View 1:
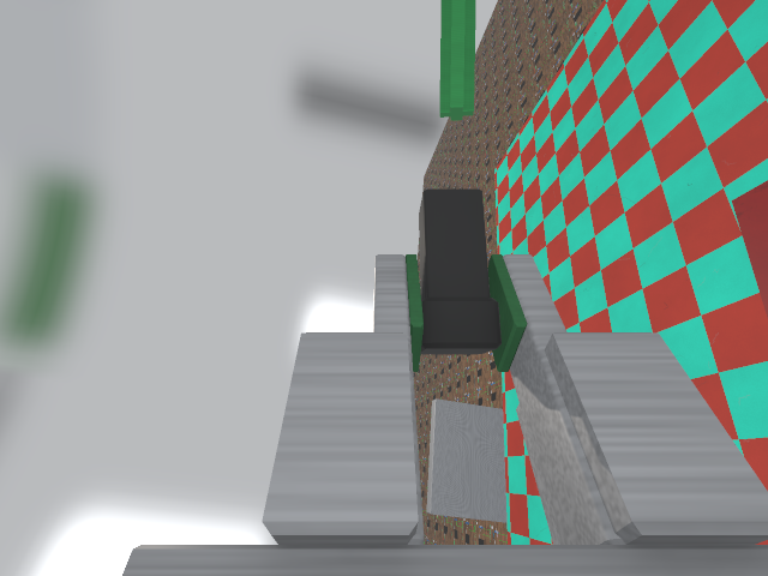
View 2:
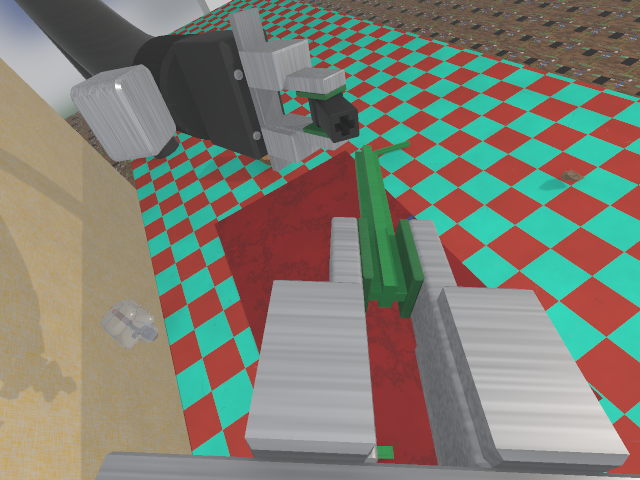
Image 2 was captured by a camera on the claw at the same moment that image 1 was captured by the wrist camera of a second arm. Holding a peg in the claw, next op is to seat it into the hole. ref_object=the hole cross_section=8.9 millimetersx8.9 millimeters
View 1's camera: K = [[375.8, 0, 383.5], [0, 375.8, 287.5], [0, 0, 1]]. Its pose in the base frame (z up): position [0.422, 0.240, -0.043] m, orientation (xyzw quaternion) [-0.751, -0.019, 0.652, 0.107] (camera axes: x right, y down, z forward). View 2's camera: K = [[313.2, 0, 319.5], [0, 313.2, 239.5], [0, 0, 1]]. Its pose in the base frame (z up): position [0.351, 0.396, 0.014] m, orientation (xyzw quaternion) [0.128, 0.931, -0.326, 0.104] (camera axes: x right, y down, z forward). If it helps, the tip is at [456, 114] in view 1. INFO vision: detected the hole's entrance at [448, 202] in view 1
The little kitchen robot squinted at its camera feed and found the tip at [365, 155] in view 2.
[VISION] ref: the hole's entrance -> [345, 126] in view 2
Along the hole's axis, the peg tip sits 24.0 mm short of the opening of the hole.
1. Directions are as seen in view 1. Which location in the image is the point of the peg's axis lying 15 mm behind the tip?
[457, 52]

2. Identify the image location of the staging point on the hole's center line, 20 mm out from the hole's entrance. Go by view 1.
[444, 128]

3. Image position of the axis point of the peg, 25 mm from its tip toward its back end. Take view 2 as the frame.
[371, 191]

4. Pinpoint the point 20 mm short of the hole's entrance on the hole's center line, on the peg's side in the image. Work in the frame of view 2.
[361, 143]

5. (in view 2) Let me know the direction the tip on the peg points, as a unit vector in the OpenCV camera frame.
[0.03, -0.67, 0.74]

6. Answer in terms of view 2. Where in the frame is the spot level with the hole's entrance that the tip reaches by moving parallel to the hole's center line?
[345, 133]

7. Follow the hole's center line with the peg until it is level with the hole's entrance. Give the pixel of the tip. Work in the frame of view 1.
[461, 202]

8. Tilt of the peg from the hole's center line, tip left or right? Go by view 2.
right

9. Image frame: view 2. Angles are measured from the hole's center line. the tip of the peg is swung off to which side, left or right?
right

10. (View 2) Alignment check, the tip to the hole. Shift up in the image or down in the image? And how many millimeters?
3.0 mm up

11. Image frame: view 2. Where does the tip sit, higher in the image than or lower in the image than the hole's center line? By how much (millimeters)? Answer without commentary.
3.0 mm lower

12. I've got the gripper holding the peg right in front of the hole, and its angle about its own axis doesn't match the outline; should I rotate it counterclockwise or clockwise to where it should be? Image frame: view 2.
Rotate it 10° counterclockwise.

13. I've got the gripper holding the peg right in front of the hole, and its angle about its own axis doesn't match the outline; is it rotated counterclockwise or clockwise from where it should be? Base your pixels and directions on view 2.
It's rotated 10° clockwise from where it should be.

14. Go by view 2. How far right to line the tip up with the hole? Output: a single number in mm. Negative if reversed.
-0.4

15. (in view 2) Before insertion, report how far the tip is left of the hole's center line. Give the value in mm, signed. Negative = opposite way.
-0.4

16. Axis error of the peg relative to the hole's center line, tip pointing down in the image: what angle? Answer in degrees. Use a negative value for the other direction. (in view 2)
-3

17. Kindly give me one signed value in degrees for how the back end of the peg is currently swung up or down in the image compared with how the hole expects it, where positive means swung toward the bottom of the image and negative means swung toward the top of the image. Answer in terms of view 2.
+3°

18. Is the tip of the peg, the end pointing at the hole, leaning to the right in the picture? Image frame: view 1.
No

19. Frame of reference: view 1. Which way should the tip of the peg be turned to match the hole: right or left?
Right
